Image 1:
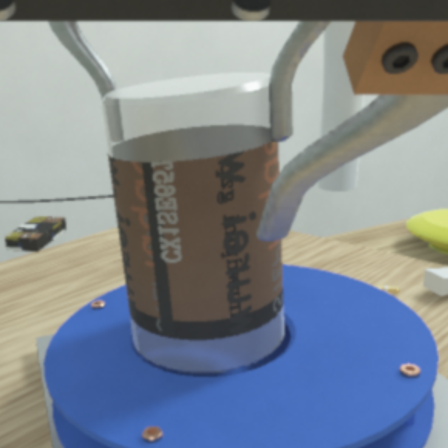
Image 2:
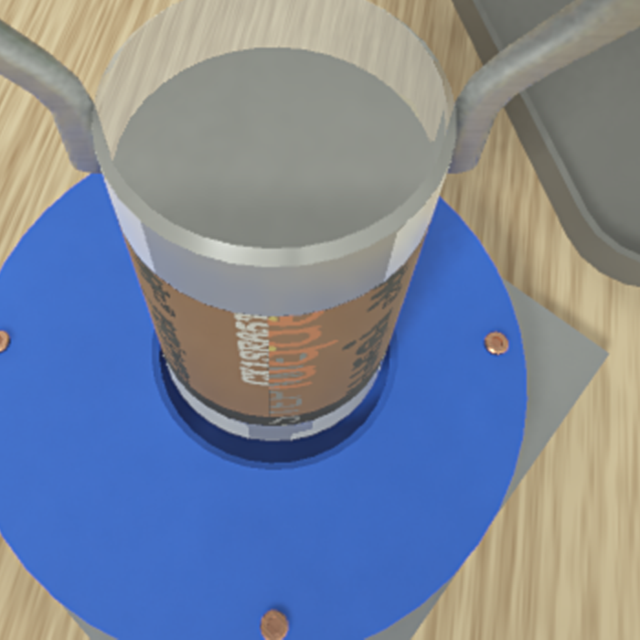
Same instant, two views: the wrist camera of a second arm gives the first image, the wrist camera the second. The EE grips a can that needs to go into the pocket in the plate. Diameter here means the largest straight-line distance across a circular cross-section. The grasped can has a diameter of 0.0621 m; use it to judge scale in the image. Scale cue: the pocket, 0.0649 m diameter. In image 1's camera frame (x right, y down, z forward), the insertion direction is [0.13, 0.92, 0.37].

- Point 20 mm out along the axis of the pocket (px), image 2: (274, 313)
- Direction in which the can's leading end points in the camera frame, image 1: [0.13, 0.92, 0.37]
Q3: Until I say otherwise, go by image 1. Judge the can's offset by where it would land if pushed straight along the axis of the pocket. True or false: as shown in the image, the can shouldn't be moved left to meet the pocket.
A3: True
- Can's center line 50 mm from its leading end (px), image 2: (274, 245)
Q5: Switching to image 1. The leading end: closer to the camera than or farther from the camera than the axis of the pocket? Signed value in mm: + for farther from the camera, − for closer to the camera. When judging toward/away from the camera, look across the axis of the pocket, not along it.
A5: -3.0
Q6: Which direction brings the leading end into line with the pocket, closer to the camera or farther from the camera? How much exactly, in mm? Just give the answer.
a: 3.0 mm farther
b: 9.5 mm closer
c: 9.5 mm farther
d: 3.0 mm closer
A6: a
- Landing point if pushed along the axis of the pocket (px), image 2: (274, 331)
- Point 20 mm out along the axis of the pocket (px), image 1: (207, 288)
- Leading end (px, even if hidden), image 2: (274, 331)
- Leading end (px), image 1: (207, 334)
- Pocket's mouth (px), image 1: (211, 331)
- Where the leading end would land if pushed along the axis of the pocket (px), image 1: (207, 335)
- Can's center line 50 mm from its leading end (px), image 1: (197, 221)
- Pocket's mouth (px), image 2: (274, 342)
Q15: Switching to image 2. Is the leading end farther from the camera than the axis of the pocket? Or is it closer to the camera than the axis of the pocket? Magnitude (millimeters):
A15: Farther, 3.4 mm
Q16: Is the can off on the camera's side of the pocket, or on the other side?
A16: the other side
